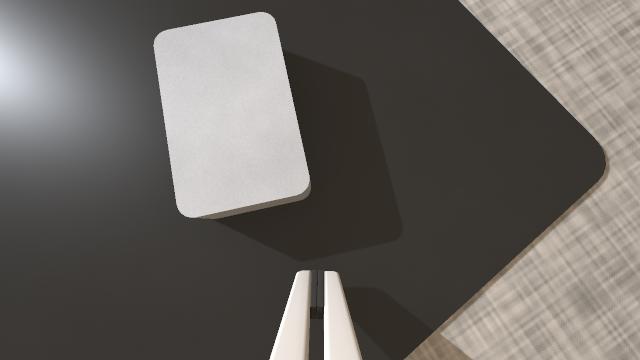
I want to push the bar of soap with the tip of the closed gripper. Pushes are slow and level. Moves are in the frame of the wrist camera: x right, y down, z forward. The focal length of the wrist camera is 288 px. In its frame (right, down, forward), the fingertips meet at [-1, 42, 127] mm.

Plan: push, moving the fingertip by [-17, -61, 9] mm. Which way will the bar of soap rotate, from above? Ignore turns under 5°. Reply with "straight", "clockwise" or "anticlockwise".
anticlockwise

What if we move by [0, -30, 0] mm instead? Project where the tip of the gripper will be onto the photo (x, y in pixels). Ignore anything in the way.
[317, 208]

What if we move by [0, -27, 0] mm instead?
[317, 214]
